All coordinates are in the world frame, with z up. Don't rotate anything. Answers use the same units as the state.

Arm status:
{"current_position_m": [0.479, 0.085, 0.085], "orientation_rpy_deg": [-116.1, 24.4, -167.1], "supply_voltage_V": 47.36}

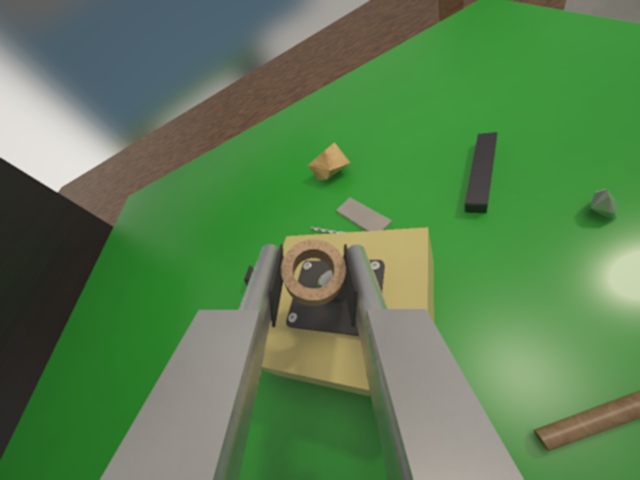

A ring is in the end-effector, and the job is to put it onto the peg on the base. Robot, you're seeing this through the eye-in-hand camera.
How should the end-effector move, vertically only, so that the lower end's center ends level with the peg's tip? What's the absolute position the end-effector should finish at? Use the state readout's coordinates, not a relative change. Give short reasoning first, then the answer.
Now at [0.479, 0.085, 0.085]
Move by [0.000, 0.000, -0.013]
x: 0.479 + 0.000 = 0.479
y: 0.085 + 0.000 = 0.085
z: 0.085 - 0.013 = 0.072
Final answer: [0.479, 0.085, 0.072]
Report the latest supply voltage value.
47.36 V
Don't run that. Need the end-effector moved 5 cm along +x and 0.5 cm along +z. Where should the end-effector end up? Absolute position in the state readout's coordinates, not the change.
[0.529, 0.085, 0.090]
